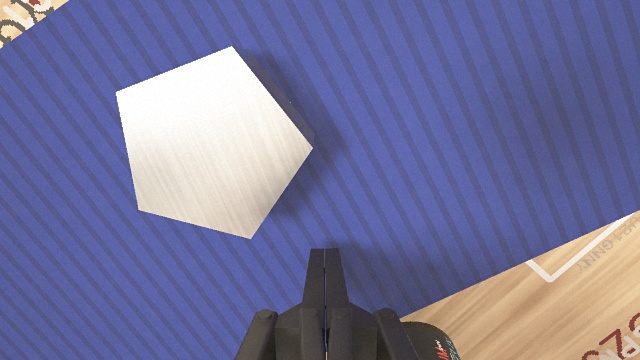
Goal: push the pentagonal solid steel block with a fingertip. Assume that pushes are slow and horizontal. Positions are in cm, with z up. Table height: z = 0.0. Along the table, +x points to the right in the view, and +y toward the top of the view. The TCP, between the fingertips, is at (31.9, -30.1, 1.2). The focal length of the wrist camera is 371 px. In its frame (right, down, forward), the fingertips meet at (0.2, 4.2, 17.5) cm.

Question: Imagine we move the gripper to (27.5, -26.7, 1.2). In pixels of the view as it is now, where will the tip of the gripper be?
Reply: (227, 200)

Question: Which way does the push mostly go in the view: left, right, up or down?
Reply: left

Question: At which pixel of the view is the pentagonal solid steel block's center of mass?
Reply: (220, 143)

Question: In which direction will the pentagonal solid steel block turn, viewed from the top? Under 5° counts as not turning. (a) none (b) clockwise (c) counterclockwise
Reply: b

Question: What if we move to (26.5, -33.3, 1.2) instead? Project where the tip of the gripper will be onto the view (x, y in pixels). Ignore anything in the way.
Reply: (216, 324)
